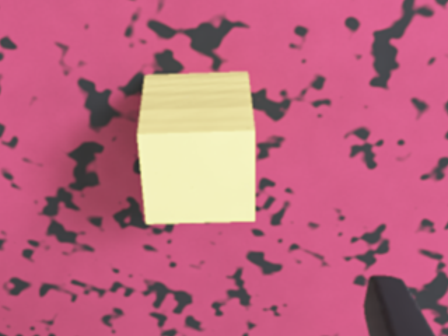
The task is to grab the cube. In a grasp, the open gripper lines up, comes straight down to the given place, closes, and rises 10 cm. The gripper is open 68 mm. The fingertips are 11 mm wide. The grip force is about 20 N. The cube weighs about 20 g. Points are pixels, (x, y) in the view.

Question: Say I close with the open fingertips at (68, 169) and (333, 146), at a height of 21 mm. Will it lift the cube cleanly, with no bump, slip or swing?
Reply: Yes.
